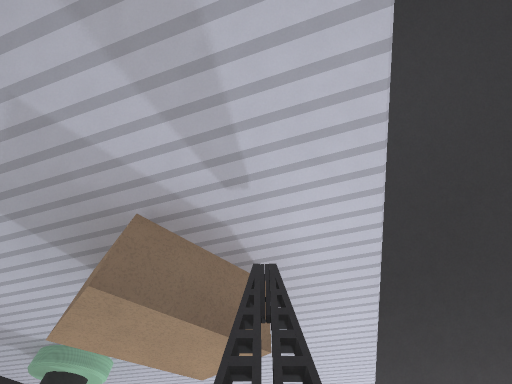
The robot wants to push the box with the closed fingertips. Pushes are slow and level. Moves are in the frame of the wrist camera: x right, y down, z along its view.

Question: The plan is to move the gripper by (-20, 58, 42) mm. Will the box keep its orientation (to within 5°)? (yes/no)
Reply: no

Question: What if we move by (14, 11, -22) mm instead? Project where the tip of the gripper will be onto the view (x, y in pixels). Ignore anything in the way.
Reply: (295, 305)

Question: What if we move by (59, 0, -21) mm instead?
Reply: (389, 282)

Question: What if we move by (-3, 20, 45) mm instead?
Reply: (259, 274)

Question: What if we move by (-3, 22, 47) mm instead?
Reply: (258, 275)
